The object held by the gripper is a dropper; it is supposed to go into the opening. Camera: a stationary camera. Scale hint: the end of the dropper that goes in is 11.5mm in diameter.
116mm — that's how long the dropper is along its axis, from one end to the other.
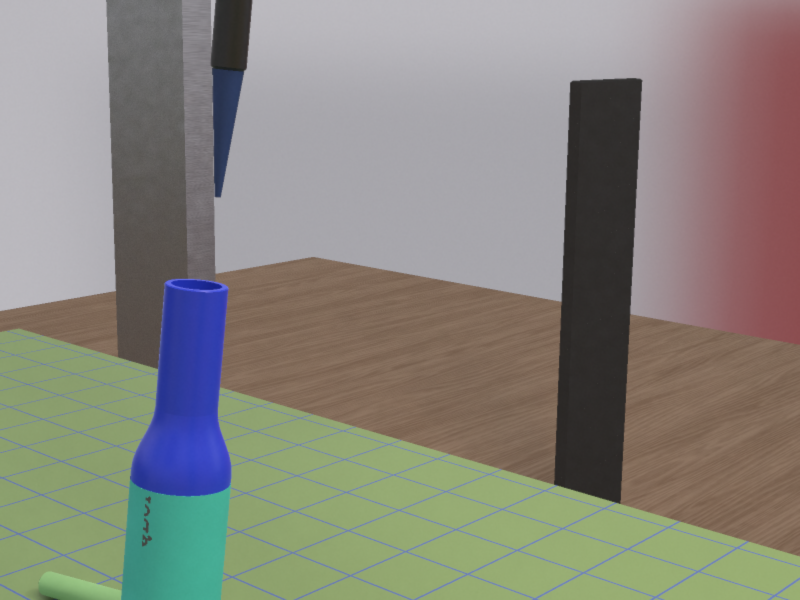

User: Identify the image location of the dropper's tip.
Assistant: [217, 197]
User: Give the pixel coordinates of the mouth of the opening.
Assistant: [196, 284]
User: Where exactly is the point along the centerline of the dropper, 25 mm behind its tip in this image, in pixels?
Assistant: [223, 128]
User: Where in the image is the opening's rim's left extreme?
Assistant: [170, 282]
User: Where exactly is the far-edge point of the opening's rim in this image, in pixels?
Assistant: [197, 280]
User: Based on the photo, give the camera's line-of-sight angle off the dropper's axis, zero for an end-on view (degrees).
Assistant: 83.4°
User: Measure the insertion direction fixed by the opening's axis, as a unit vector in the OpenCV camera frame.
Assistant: [-0.11, 0.98, 0.18]
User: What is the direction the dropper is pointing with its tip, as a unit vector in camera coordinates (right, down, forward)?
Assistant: [-0.11, 0.98, 0.18]
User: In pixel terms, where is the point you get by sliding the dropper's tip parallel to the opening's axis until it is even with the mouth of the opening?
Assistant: [210, 285]
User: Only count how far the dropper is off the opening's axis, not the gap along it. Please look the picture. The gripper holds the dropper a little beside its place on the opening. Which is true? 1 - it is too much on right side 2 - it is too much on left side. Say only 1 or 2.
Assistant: 1
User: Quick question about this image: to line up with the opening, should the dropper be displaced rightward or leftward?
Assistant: It should be displaced leftward.
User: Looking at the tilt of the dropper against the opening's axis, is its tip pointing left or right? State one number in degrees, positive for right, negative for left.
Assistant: 0.0
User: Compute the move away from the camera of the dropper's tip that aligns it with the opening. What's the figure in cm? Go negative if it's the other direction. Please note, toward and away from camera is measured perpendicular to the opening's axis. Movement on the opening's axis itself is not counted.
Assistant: -0.06
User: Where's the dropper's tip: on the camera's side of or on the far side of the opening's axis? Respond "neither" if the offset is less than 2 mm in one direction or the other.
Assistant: neither
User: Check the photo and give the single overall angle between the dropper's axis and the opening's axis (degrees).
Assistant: 0.0°
